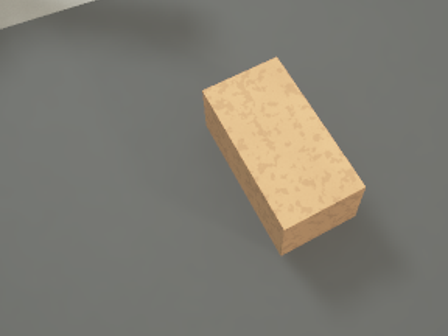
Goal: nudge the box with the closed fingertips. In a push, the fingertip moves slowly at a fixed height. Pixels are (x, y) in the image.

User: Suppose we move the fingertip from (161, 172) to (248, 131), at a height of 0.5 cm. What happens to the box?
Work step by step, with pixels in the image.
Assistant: In the image, it goes mostly right.
The center of mass is at (278, 153). Projected to the push's height, it's at (277, 164).
The push's line passes above the center of mass.
Pushing right, above the center of mass, turns it clockwise.
Answer: It slides, and turns clockwise by about 30° (seen from above).
